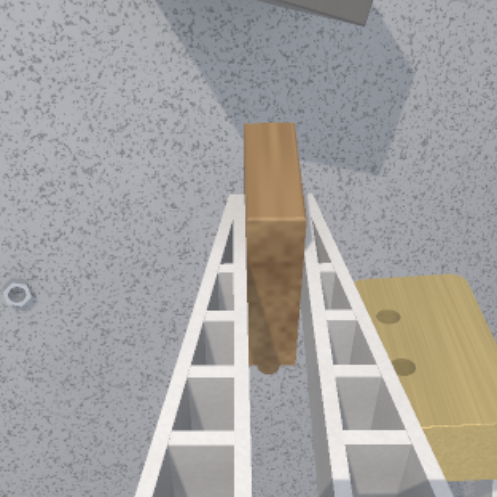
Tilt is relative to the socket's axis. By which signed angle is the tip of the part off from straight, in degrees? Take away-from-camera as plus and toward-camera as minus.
+9°

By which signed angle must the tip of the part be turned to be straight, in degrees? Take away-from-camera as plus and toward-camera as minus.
-9°

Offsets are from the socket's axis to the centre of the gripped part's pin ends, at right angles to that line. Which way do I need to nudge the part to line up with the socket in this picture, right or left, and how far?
Right, 28 mm

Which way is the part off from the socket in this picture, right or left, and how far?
Left, 28 mm

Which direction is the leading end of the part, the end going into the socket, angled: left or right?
left

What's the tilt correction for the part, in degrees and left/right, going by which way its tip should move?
5° right
